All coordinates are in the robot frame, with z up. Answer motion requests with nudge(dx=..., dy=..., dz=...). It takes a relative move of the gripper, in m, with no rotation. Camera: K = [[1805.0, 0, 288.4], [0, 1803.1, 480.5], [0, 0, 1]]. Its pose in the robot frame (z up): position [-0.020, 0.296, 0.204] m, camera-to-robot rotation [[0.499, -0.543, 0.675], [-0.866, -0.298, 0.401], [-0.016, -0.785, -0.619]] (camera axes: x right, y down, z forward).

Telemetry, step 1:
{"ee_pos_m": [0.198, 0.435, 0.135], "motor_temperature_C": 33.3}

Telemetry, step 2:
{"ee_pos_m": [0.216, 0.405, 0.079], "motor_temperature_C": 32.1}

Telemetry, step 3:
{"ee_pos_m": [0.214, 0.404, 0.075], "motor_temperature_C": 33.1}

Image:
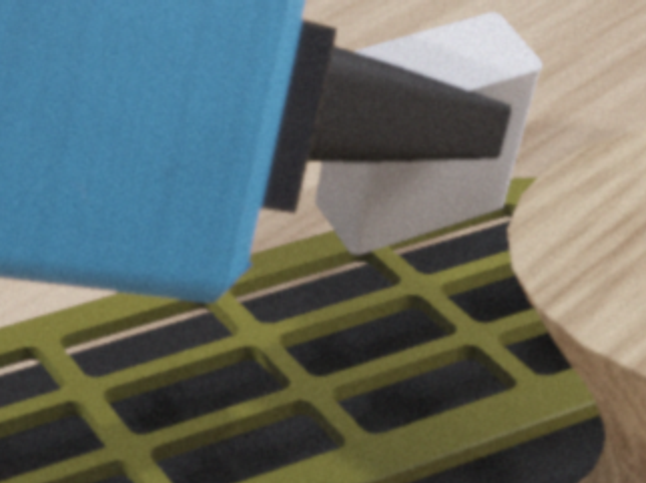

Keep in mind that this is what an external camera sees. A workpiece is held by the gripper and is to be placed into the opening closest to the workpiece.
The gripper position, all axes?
[0.214, 0.404, 0.075]
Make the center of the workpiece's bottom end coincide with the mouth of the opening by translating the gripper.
nudge(dx=0.004, dy=-0.002, dz=-0.039)
